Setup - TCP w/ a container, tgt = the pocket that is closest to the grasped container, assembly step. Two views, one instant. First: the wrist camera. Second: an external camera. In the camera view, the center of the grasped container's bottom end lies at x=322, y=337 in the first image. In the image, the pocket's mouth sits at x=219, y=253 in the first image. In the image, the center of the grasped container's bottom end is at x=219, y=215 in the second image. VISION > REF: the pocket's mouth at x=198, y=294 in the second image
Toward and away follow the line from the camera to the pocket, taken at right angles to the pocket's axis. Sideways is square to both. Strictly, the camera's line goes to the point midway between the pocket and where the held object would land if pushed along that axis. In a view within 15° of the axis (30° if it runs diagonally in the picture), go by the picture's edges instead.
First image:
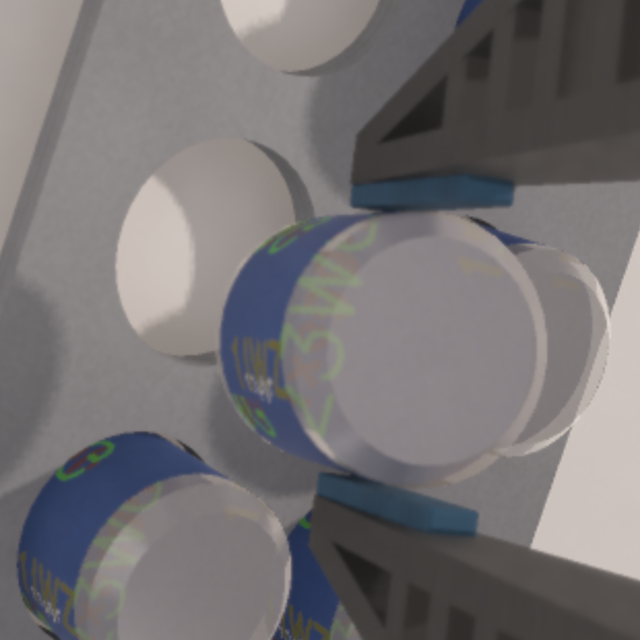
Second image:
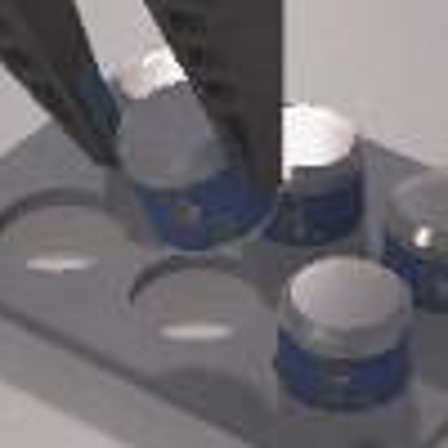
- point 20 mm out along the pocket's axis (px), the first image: x=336, y=302
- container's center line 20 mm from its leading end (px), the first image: x=416, y=348
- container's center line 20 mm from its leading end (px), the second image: x=182, y=132
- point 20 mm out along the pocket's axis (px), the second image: x=197, y=201
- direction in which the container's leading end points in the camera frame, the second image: [0.22, 0.69, 0.69]
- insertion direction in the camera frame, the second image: [-0.06, 0.81, 0.59]
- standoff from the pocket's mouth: 17.9 mm
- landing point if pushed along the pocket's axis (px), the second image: x=220, y=298
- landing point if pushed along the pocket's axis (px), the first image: x=220, y=290
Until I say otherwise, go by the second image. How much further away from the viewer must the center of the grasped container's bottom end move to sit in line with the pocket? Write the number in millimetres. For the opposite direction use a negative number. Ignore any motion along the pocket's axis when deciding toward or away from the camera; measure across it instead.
1.0
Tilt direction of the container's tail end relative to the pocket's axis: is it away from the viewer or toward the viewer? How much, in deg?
toward, 8°
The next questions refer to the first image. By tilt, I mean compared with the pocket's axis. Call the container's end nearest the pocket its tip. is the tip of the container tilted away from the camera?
yes
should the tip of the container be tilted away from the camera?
no
